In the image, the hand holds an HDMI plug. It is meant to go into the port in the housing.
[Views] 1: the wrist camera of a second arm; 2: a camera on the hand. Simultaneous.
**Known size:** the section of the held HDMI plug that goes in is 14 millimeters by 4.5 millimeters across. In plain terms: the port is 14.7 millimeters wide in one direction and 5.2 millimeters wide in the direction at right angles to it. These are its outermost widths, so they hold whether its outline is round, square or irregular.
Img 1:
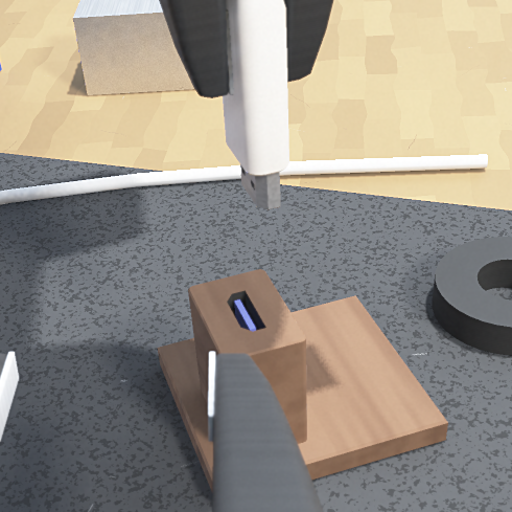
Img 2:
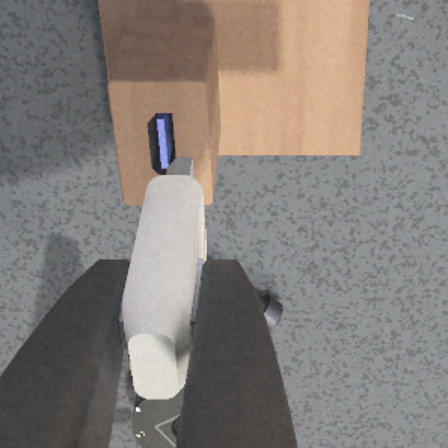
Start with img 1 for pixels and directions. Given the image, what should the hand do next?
Shift the HDMI plug 5 mm left and 7 mm closer to the camera. Then guide it straight in.
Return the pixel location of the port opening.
(244, 311)
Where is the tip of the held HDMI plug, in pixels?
(259, 193)
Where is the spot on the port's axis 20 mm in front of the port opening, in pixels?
(238, 235)
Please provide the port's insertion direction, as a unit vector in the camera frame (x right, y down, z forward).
[0.08, 0.72, 0.69]
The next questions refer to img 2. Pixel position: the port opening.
(162, 146)
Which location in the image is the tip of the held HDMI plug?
(182, 191)
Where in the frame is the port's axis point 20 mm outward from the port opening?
(151, 199)
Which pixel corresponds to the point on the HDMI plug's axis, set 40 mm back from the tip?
(158, 341)
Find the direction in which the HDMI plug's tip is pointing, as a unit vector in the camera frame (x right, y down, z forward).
[0.00, -0.63, 0.77]
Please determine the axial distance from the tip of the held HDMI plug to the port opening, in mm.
25 mm
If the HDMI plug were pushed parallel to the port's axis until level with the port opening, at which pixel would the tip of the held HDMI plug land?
(193, 122)
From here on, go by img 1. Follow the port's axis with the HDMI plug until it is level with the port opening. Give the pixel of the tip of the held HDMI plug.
(264, 291)
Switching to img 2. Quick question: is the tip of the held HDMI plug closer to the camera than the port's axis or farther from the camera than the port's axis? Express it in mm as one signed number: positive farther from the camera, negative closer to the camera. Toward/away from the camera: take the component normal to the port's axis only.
-7
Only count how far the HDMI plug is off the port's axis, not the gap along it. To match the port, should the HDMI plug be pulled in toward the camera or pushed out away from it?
Pushed out
